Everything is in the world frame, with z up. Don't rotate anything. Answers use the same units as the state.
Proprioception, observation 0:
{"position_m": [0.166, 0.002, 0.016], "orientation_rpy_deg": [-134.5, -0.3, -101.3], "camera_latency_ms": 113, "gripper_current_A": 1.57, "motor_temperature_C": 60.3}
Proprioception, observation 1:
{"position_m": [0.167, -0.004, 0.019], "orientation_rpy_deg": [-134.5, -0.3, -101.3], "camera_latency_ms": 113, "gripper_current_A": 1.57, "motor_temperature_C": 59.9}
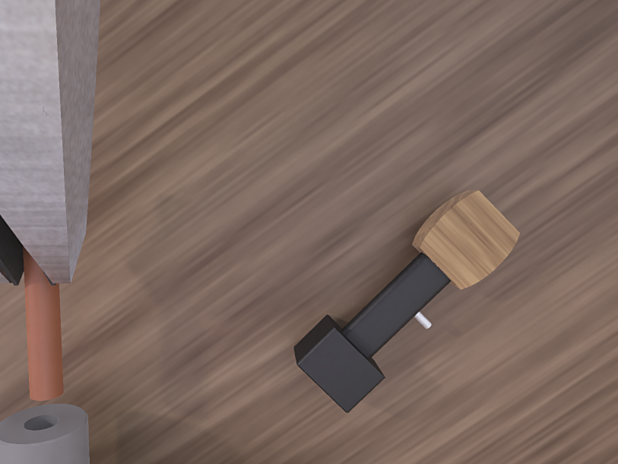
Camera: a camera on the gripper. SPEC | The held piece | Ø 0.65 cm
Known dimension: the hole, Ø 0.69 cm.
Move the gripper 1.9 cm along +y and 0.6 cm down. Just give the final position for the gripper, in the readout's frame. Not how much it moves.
[0.167, 0.015, 0.013]
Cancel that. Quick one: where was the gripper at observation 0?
[0.166, 0.002, 0.016]
